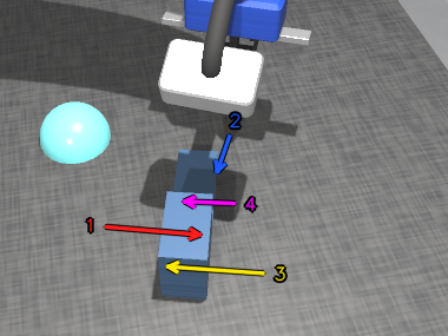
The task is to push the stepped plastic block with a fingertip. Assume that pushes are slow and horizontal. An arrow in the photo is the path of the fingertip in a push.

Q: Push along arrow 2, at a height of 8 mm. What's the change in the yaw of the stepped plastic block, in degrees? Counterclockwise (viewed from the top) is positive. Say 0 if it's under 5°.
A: 0
